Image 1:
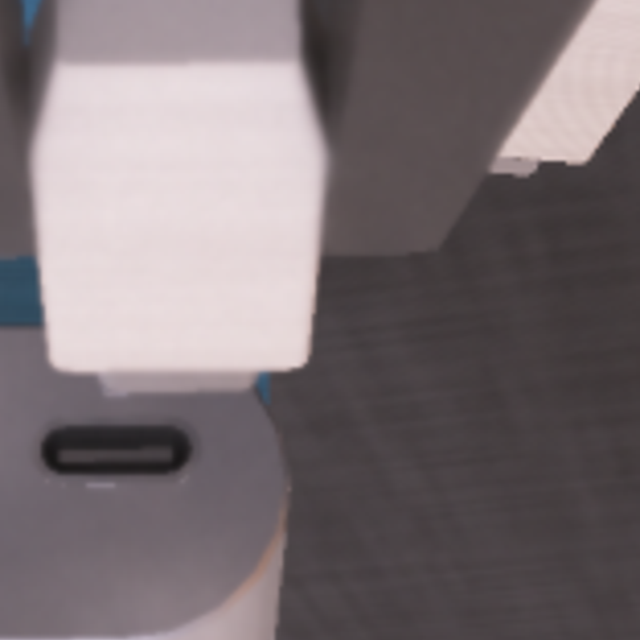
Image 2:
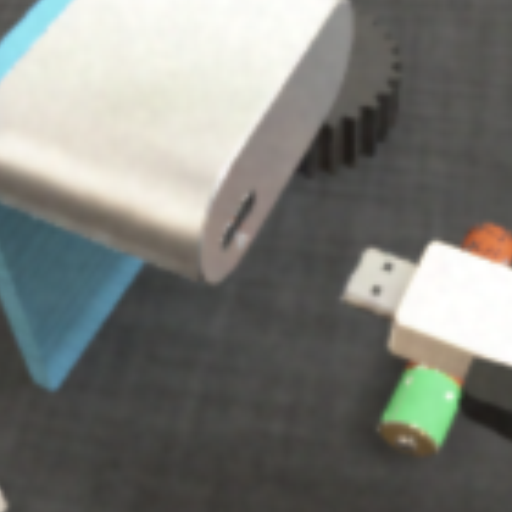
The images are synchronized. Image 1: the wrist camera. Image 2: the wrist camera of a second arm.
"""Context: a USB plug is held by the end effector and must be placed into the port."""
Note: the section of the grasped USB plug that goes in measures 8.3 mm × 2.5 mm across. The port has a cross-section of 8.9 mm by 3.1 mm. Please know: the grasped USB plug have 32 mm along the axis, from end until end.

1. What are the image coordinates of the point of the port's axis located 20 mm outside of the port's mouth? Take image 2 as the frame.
[385, 271]

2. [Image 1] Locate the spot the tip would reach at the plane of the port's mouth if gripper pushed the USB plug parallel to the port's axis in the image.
[180, 493]

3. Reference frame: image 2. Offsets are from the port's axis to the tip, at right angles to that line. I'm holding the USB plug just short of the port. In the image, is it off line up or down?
down

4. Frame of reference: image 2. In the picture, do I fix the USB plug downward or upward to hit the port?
Fix it upward in the picture.

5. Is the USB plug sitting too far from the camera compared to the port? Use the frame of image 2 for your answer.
No

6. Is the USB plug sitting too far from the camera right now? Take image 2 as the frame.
No

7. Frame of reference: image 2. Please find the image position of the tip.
[355, 274]

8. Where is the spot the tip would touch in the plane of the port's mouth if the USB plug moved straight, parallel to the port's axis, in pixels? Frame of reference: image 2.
[224, 227]

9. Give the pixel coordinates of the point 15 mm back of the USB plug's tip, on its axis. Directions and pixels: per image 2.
[473, 319]

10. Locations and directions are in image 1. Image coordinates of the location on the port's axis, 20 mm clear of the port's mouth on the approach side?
[105, 302]

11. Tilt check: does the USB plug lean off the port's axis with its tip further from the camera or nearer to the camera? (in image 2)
Nearer

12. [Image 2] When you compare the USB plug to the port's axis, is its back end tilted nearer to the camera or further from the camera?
Further

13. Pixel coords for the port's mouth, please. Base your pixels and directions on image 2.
[238, 219]

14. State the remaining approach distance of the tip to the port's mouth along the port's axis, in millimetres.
17 mm

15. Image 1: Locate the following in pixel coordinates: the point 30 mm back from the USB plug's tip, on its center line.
[177, 32]

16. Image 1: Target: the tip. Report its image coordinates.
[179, 371]

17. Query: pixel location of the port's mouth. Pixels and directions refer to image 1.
[116, 450]
